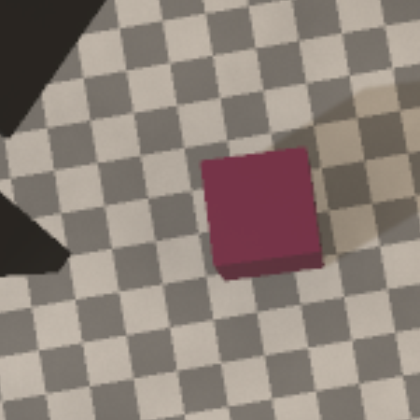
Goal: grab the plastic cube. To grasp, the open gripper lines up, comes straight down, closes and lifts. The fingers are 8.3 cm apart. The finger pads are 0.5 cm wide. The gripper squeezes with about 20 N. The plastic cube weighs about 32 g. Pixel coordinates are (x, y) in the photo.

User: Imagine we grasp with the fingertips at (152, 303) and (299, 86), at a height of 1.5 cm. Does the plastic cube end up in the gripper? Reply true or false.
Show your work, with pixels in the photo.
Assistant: Way in: clear.
The fingers overlap it by 1.7 cm from their tips.
They meet a corner or a slope.
That's too steep for friction to hold.
Answer: false
